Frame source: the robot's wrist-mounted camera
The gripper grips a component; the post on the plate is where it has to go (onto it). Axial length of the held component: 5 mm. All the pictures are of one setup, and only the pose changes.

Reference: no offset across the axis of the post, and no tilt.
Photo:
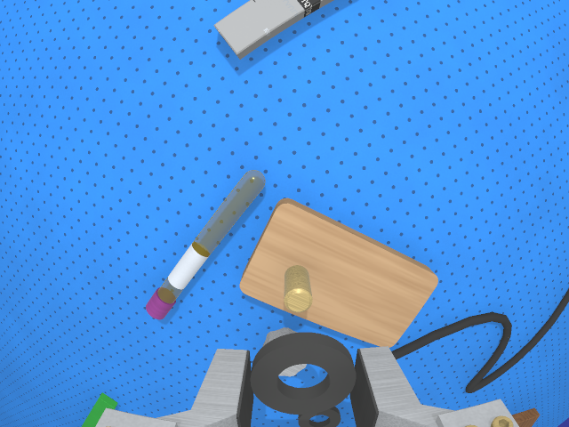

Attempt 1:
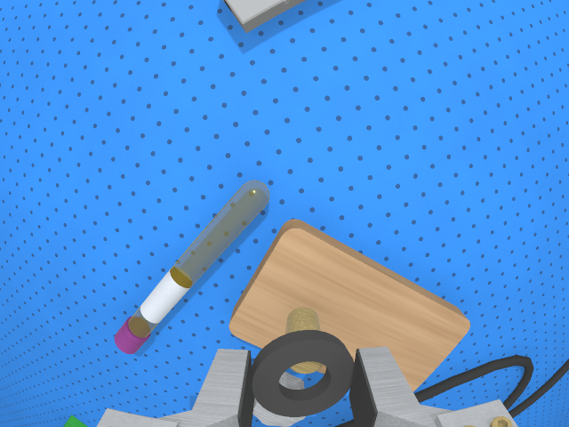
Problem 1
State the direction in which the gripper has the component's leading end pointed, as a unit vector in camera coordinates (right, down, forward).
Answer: [-0.17, -0.19, 0.97]

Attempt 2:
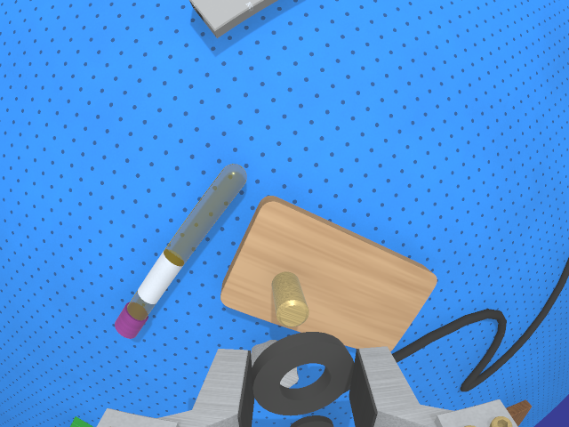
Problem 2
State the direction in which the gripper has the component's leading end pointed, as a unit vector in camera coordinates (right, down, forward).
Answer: [-0.23, -0.26, 0.94]

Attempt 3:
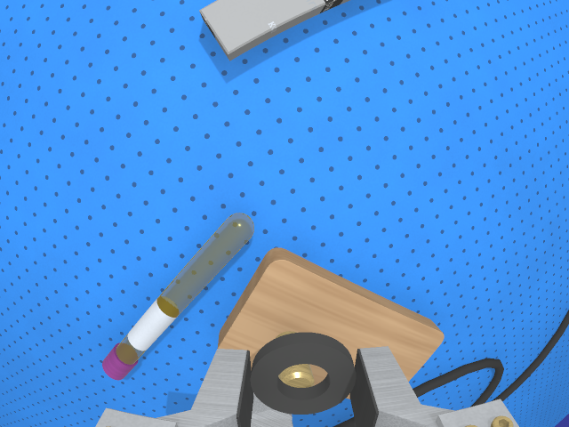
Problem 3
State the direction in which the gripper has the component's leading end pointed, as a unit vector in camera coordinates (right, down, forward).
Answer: [0.00, -0.26, 0.96]

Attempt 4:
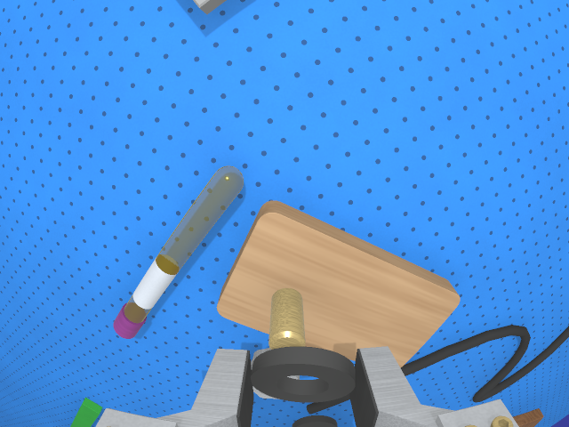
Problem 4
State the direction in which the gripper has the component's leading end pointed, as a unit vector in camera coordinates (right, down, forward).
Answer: [0.09, -0.60, 0.80]

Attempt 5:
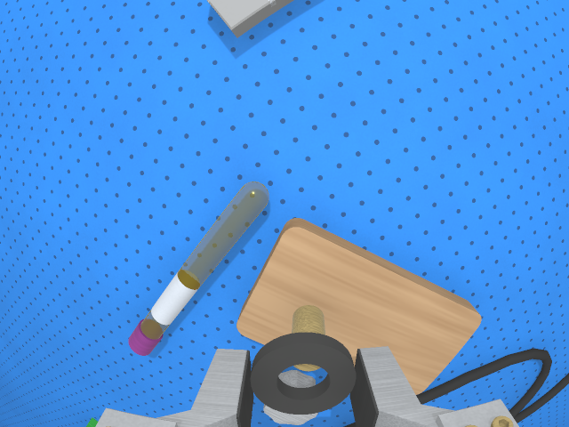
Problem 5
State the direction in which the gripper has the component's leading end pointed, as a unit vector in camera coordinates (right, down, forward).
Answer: [0.00, -0.26, 0.96]

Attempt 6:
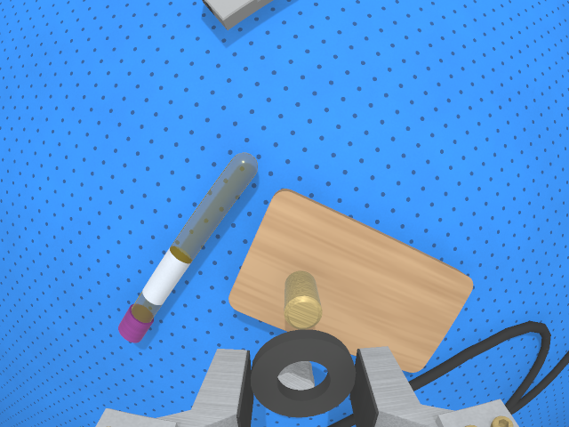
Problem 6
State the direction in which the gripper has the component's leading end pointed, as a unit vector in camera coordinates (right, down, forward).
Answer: [-0.04, -0.16, 0.99]

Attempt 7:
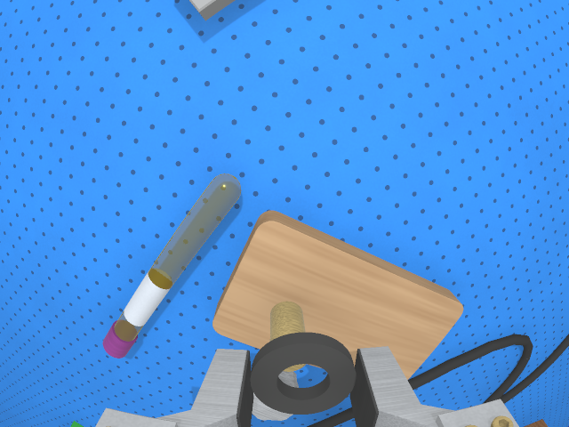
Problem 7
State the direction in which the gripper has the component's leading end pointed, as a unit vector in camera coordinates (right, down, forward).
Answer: [0.00, -0.26, 0.96]
